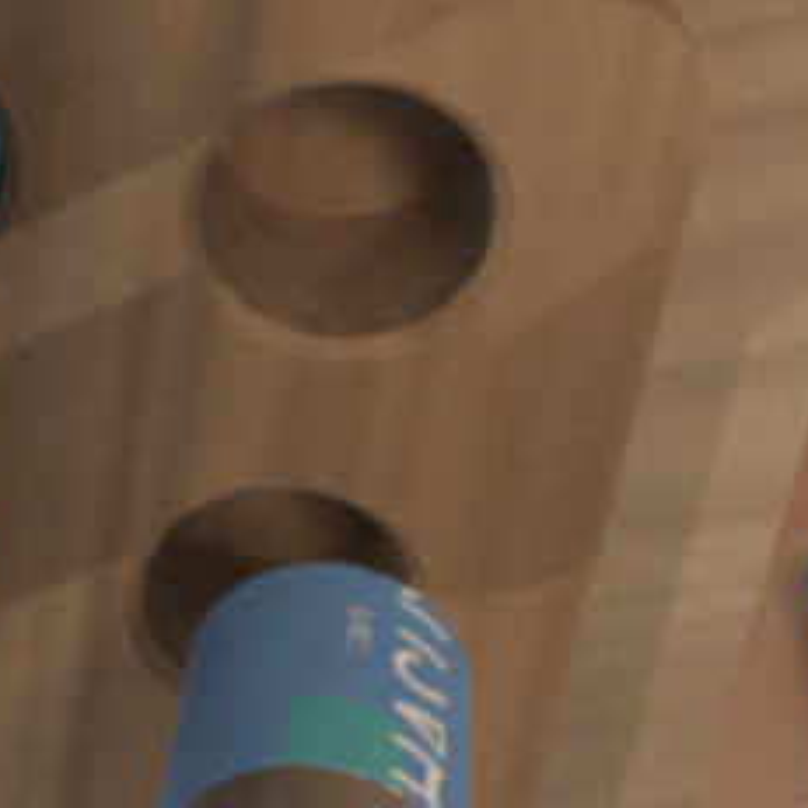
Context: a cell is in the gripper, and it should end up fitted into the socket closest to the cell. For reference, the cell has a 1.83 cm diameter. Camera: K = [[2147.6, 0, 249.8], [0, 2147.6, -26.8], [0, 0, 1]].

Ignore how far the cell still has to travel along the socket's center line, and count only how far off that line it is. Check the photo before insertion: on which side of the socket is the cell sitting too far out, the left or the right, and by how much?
The right, 3.3 mm
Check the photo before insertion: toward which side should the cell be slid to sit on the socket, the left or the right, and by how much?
The left, 3.3 mm
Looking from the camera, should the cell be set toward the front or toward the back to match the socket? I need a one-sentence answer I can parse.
It should be set toward the back.
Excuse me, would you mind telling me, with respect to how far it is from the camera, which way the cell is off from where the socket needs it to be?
Too near the camera
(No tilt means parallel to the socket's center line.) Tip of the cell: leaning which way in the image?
Right
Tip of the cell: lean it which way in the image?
Left
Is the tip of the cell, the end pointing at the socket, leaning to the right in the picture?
Yes
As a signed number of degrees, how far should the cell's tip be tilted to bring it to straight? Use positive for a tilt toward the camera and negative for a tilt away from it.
+7°
